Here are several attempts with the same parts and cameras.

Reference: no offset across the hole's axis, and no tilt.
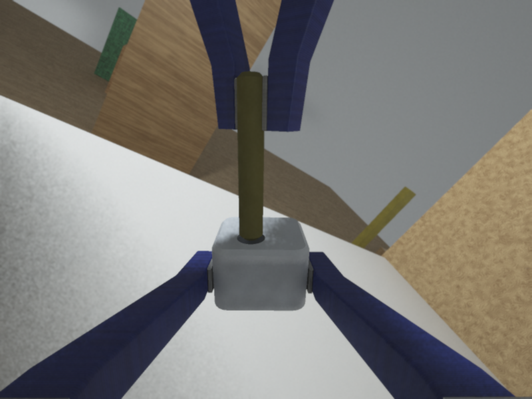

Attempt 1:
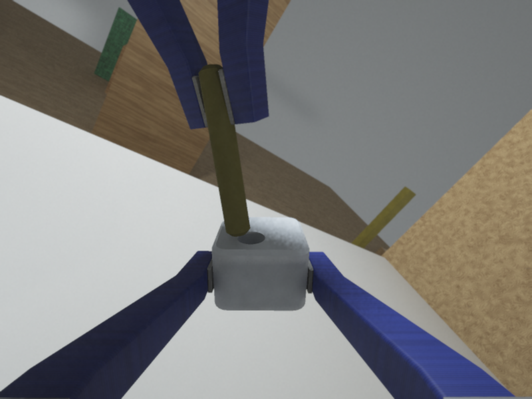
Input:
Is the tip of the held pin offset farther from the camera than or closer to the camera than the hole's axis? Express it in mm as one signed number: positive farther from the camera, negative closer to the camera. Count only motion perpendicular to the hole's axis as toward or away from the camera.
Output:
-2.3
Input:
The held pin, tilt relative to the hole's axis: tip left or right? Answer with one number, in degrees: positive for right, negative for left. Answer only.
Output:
+8
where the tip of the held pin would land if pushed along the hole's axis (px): (239, 240)

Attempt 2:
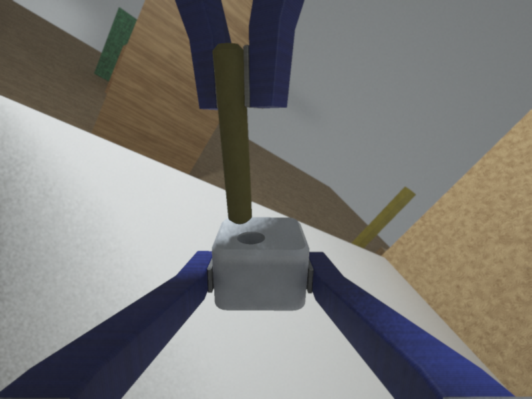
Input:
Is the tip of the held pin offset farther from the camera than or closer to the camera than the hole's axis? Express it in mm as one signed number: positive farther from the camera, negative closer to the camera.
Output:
+1.0
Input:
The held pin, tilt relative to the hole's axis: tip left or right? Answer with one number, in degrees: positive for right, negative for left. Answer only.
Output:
+3
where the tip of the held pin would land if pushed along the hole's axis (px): (240, 236)

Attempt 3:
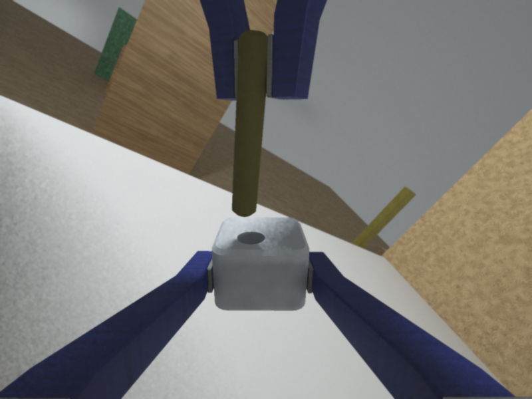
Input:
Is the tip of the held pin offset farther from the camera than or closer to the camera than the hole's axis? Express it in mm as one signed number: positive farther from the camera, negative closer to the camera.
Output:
-0.2
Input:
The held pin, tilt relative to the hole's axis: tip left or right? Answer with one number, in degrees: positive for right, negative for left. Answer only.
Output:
-4
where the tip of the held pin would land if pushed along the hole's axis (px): (244, 238)

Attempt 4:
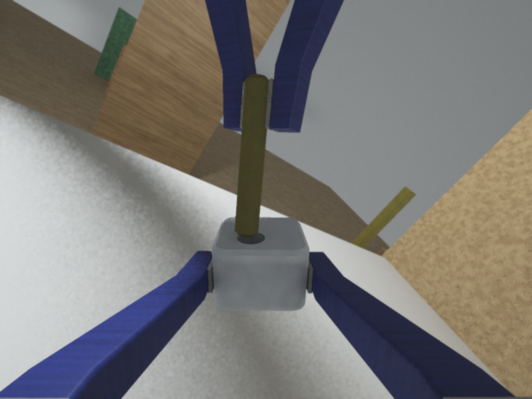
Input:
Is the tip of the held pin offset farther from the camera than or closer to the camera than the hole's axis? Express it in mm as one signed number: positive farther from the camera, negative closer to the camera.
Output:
-0.3
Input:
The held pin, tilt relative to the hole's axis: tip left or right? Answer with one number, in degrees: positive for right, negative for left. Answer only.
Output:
-5
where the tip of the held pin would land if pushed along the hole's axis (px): (246, 238)

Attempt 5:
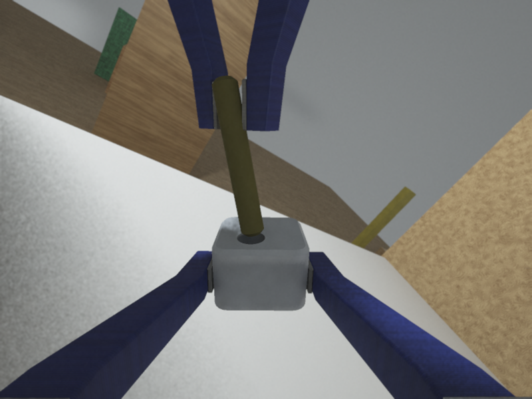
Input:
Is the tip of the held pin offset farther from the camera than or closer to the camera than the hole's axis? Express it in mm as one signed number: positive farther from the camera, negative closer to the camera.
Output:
+1.5
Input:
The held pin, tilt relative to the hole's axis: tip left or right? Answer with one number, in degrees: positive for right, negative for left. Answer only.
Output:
+10
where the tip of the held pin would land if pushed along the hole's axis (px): (253, 235)

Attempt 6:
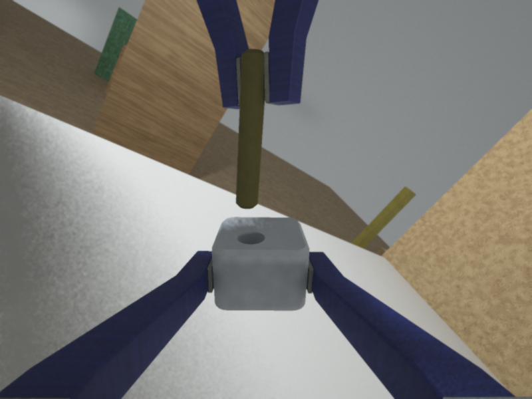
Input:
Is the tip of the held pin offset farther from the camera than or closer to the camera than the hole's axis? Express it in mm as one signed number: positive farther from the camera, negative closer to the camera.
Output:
+9.5
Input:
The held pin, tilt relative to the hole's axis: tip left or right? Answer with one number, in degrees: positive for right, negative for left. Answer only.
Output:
-3
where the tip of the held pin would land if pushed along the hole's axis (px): (246, 226)
